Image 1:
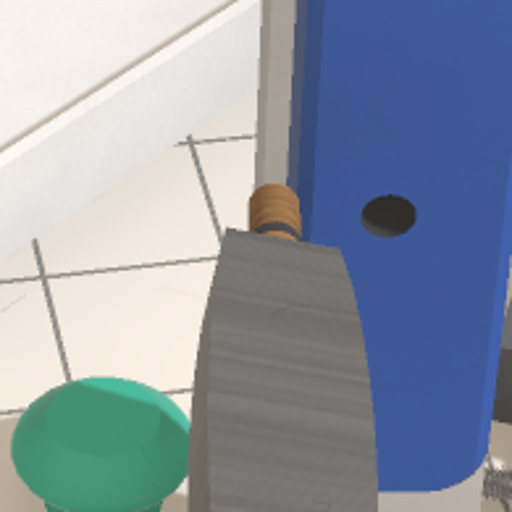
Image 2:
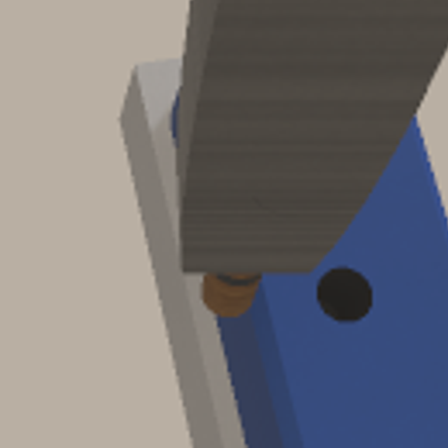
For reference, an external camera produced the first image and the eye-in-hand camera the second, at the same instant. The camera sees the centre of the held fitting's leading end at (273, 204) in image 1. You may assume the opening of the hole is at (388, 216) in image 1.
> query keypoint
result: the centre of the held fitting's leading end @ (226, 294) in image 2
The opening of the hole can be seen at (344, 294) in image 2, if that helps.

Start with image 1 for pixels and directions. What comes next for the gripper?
Tilt the held fitting's back end 9.0° to the far side, pivoting on its tip. Move the held fitting 12.9 mm right and 3.7 mm to the far side. Then guide it straight in.
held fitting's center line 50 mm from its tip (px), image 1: (281, 463)
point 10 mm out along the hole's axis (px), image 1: (394, 274)
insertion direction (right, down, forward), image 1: [-0.09, -0.69, 0.72]
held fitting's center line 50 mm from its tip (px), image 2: (312, 21)
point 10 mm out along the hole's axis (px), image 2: (371, 268)
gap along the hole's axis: 0.5 mm
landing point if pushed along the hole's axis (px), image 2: (225, 295)
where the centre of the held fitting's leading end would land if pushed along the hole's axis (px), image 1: (273, 201)
